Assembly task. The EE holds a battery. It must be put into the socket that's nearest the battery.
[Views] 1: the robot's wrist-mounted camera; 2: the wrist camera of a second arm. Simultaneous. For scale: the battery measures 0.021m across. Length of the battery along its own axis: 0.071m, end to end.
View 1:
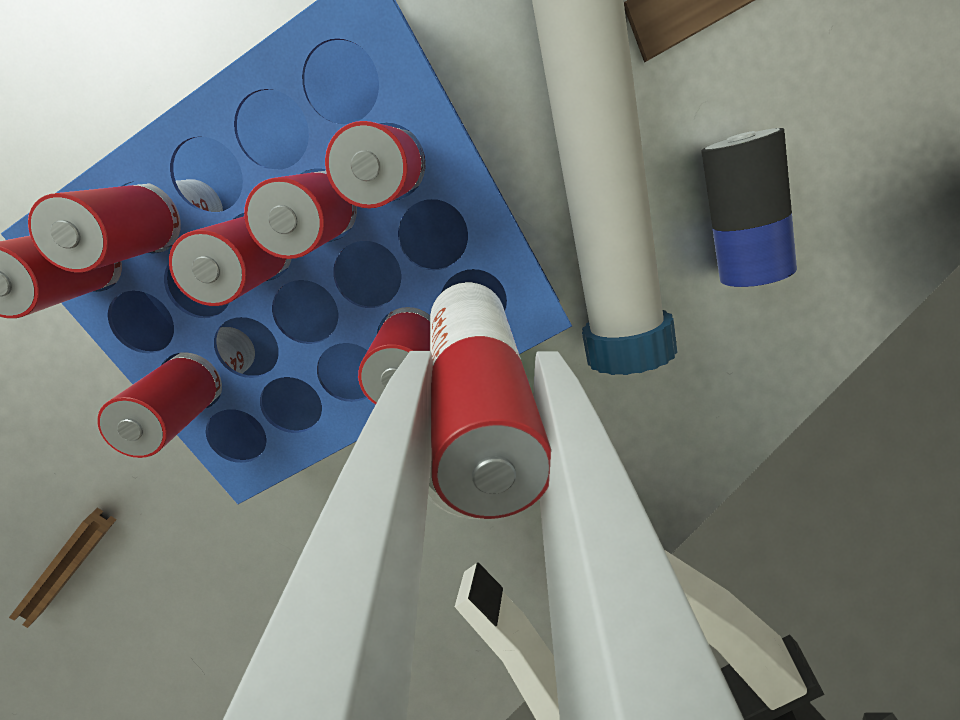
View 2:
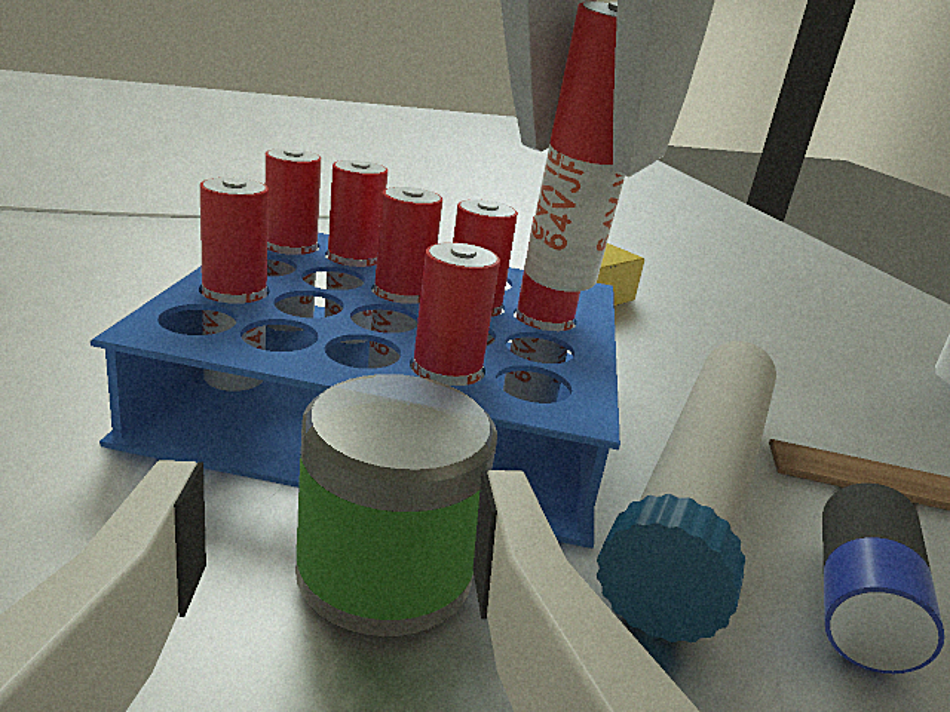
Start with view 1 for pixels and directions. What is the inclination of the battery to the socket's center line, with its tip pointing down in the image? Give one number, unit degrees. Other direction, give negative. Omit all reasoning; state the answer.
-5
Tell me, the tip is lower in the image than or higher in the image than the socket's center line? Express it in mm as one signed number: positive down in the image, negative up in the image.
-4.7
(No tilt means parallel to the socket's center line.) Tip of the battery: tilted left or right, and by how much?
Left by 5°
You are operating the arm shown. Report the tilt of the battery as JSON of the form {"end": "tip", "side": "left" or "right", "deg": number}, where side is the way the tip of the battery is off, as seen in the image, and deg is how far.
{"end": "tip", "side": "left", "deg": 5}
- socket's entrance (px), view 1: (473, 302)
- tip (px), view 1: (467, 317)
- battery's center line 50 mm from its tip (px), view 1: (483, 410)
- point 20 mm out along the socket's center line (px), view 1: (472, 319)
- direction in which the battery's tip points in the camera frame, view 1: [-0.07, -0.44, 0.89]
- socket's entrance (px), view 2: (533, 383)
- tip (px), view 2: (560, 274)
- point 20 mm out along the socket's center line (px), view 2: (545, 322)
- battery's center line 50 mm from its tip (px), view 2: (602, 97)
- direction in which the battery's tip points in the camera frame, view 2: [-0.15, 0.82, 0.55]
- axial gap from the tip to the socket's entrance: 33.7 mm
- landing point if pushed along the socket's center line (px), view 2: (539, 377)
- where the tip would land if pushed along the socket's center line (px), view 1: (470, 289)
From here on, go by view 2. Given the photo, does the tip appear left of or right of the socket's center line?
right
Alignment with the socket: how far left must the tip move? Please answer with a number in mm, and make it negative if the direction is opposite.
1.4
